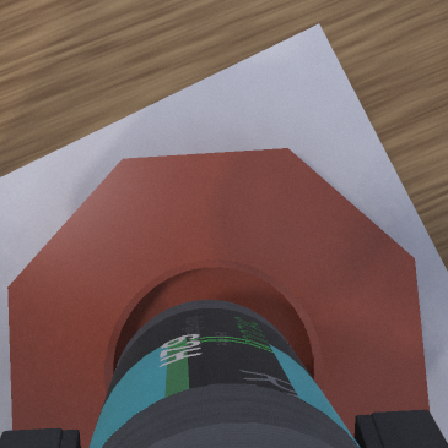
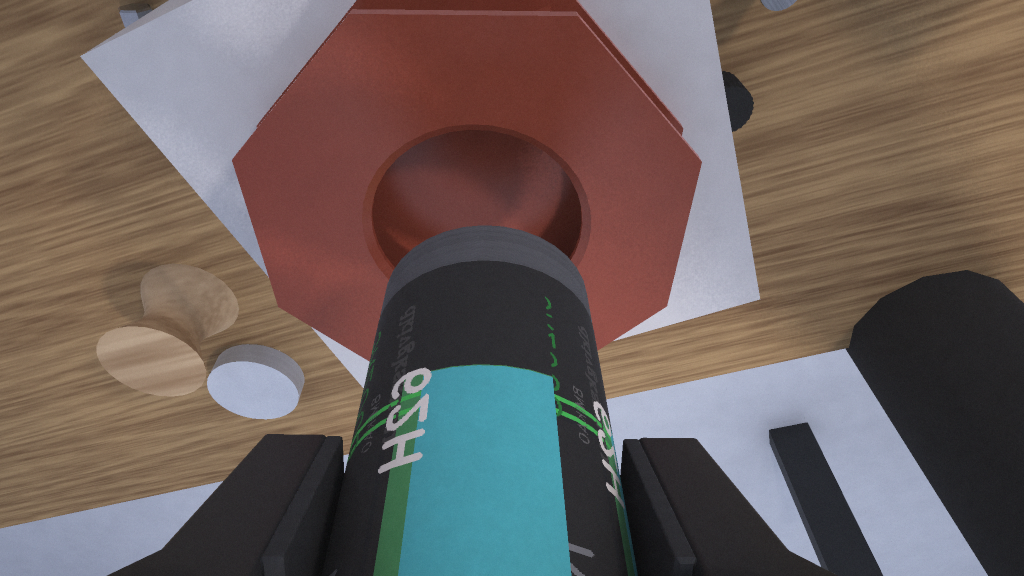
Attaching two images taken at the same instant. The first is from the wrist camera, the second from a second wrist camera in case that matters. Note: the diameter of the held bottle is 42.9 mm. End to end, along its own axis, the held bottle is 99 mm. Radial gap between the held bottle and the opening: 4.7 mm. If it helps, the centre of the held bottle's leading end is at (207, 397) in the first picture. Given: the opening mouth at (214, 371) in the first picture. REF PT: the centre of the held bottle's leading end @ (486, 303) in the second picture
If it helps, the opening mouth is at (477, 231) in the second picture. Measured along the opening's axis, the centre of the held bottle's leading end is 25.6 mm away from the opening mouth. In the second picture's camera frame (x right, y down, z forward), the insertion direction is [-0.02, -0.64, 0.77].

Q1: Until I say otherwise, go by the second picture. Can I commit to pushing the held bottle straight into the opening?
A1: Yes. It's lined up and straight, so guide it straight in.
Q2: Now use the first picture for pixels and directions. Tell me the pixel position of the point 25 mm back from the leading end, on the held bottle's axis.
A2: (213, 436)
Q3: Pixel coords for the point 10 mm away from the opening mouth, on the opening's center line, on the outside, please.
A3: (216, 382)
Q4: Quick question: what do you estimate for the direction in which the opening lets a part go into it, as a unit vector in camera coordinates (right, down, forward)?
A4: [-0.03, 0.12, 0.99]
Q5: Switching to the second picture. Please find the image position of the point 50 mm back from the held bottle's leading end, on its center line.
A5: (482, 521)
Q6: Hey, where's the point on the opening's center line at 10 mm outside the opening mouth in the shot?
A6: (476, 255)
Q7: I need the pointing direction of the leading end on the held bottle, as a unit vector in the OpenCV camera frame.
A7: [-0.02, -0.64, 0.77]
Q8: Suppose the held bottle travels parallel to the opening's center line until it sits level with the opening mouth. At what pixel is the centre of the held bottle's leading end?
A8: (488, 235)
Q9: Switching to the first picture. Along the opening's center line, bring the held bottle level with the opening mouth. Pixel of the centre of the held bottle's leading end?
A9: (203, 367)
